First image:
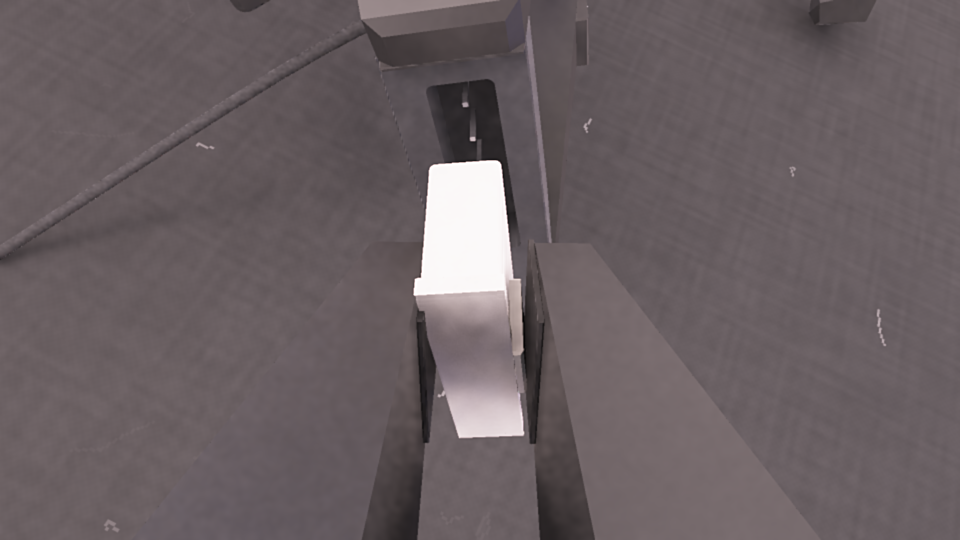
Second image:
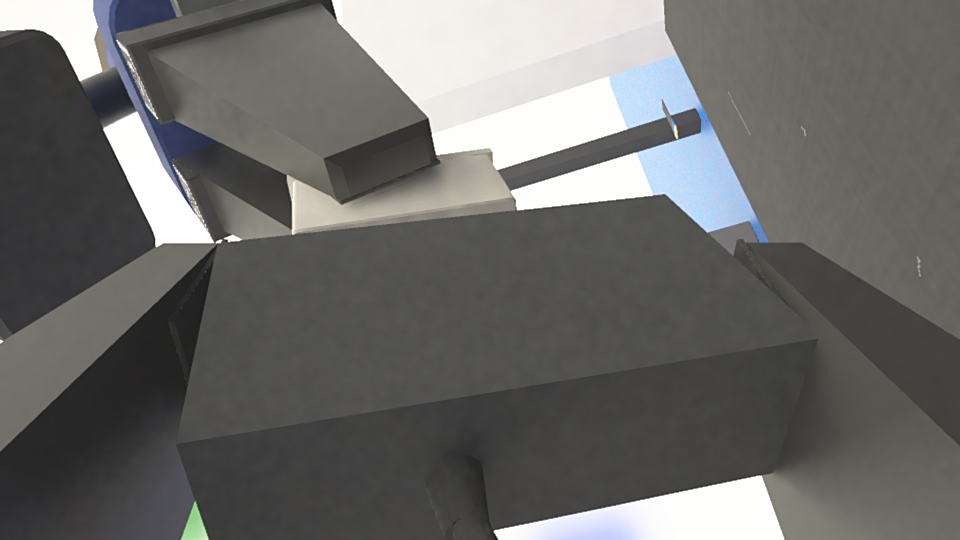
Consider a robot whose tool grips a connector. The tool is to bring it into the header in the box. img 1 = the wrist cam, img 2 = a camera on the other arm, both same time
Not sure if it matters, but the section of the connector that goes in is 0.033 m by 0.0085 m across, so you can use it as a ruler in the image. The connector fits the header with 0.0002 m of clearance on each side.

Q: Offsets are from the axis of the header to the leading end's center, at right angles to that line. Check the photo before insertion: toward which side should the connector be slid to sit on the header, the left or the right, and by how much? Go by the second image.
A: The left, 2.3 mm
